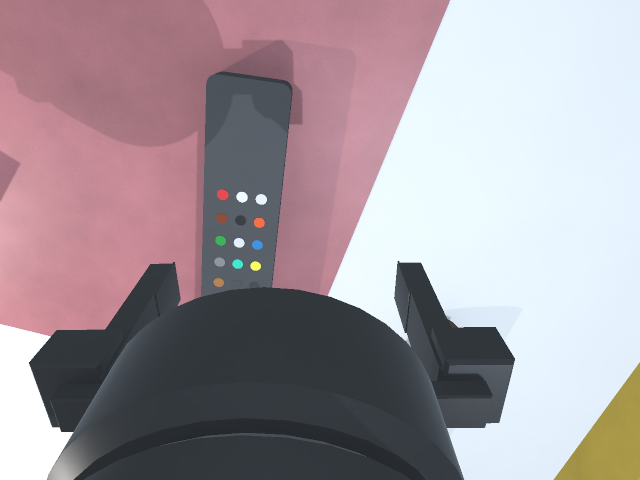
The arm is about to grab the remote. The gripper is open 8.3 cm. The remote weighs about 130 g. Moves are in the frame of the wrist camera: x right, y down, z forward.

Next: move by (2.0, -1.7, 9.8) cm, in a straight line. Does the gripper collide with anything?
No.

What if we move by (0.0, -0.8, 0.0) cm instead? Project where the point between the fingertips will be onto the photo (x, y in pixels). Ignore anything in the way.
(287, 259)

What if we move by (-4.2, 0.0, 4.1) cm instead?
(205, 272)

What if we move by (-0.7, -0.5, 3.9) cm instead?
(278, 261)

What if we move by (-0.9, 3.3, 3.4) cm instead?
(272, 345)

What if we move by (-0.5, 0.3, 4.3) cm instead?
(283, 278)

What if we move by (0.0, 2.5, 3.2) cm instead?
(292, 328)

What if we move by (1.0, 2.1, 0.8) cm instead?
(314, 332)

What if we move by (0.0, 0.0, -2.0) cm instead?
(282, 285)
